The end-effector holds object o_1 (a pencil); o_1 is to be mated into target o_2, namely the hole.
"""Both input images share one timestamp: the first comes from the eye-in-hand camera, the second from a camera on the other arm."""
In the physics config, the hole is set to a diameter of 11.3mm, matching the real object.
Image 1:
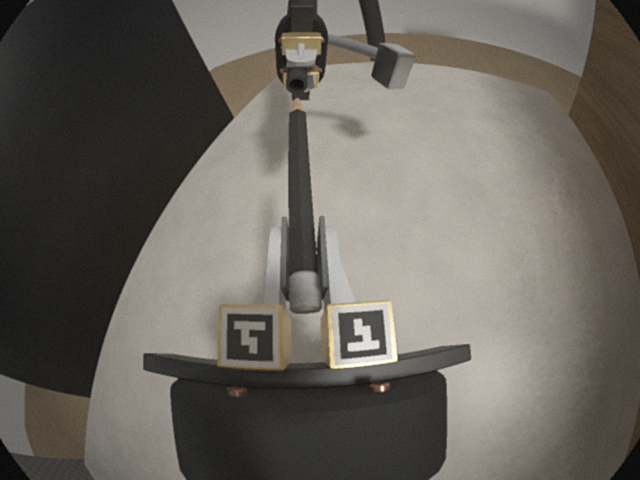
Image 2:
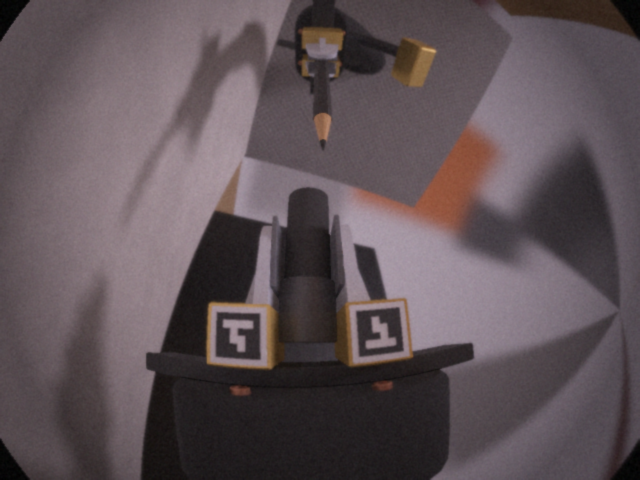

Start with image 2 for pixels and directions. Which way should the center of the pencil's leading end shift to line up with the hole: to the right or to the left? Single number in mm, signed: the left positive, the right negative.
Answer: 6

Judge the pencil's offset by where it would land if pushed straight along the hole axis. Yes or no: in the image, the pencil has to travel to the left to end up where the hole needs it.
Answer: Yes

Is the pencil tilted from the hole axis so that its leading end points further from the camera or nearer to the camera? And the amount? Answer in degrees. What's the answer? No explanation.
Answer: 1° further

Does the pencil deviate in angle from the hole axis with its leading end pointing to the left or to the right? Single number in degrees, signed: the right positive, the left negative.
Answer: -1

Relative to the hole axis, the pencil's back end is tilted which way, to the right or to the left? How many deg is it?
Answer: 1° right
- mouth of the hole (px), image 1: (296, 85)
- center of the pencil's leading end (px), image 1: (297, 95)
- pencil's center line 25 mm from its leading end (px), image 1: (297, 117)
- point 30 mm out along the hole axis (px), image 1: (295, 105)
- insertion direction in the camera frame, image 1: [-0.06, -0.90, 0.42]
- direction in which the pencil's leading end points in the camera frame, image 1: [-0.08, -0.90, 0.43]
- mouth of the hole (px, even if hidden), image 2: (308, 199)
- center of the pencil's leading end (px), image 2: (323, 149)
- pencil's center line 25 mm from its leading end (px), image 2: (322, 118)
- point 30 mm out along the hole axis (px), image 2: (309, 148)
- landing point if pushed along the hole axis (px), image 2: (324, 198)
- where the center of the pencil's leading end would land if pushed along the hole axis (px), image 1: (297, 77)
